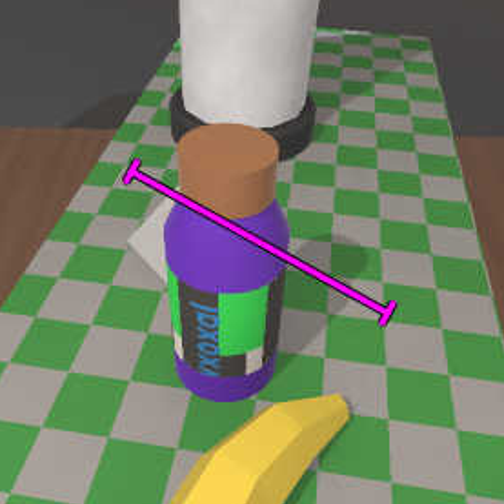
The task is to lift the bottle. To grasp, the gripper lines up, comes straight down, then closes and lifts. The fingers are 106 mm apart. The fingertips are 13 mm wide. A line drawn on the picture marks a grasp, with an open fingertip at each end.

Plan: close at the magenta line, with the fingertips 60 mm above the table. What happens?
It's held firmly, and lifts cleanly.
